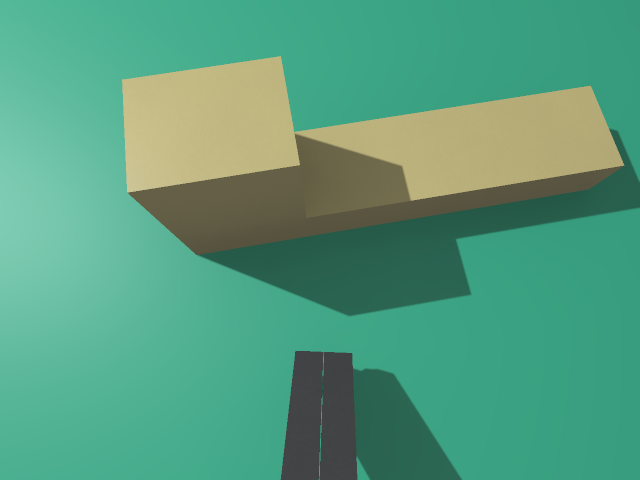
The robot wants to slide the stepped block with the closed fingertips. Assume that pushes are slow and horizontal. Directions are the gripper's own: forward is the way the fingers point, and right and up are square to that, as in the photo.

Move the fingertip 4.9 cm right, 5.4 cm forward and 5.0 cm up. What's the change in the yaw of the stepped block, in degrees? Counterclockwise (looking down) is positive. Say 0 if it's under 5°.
20
